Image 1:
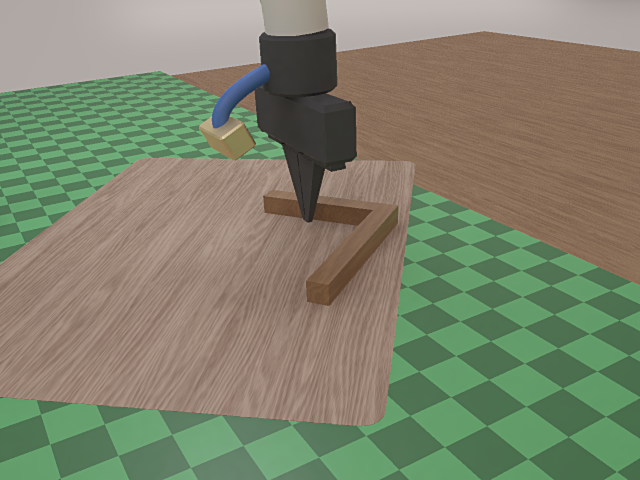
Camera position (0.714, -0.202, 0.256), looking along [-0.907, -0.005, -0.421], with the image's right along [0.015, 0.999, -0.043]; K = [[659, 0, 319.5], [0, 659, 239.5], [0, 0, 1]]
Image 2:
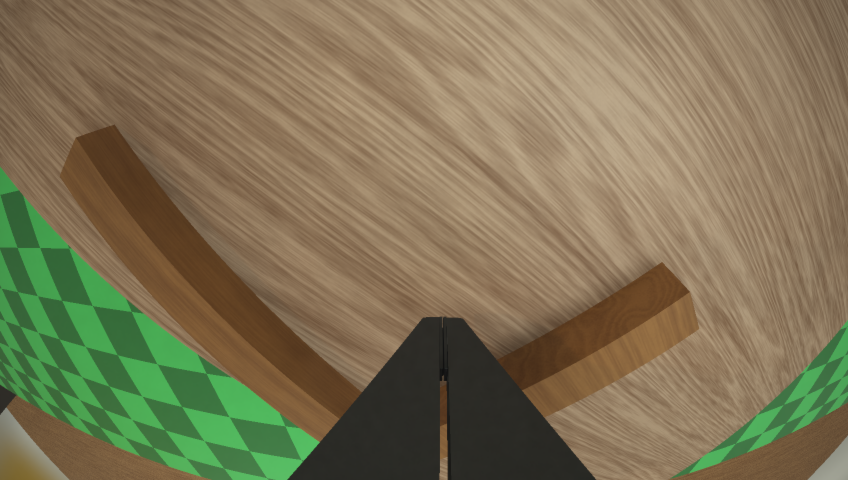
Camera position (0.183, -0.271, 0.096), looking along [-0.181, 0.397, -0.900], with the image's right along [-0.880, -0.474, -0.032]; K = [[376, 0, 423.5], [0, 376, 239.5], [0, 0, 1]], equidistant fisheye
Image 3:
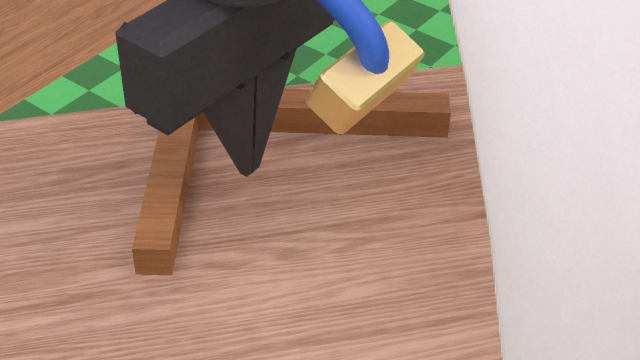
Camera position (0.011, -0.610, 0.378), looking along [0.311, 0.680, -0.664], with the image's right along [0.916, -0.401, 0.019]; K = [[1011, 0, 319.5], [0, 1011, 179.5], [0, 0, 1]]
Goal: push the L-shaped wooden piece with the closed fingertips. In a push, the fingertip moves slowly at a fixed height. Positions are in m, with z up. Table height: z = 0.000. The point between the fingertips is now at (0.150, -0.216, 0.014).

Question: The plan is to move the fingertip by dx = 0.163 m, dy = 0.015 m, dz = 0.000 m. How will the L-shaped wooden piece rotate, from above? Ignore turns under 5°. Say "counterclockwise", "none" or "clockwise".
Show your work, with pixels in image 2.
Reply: The push goes from (442, 322) to (27, 139).
In image 2, it goes mostly left.
The center of mass is at (359, 359). Projected to the push's height, it's at (356, 370).
The push's line passes above the center of mass.
Pushing left, above the center of mass, turns it counterclockwise.
Answer: counterclockwise
